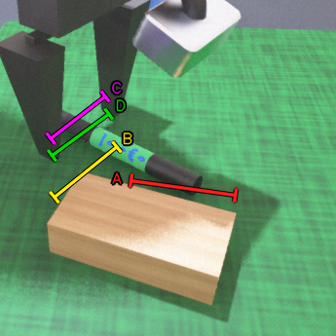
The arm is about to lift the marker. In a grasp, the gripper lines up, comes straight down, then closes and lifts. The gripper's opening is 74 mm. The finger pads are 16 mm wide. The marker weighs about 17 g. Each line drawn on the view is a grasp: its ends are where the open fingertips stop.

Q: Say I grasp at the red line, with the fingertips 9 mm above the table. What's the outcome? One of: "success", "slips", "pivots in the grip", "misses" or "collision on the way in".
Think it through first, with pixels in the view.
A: Open fingertips: (131, 180) and (235, 195)
Way in: clear.
The fingers overlap it by 7 mm from their tips.
They meet a corner or a slope.
That's too steep for friction to hold.
Answer: slips
